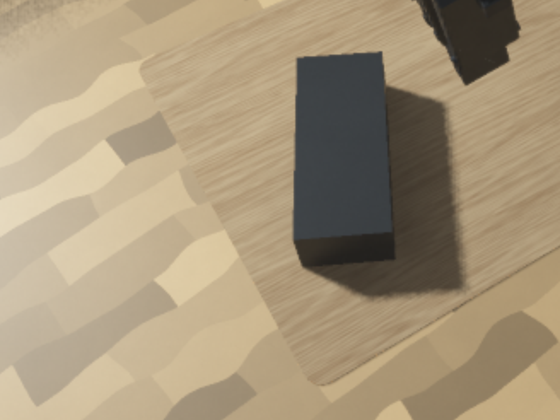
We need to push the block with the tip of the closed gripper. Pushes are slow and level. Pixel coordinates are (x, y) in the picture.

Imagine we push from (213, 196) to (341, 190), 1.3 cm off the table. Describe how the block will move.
It slides, and turns counterclockwise by about 25° (seen from above).
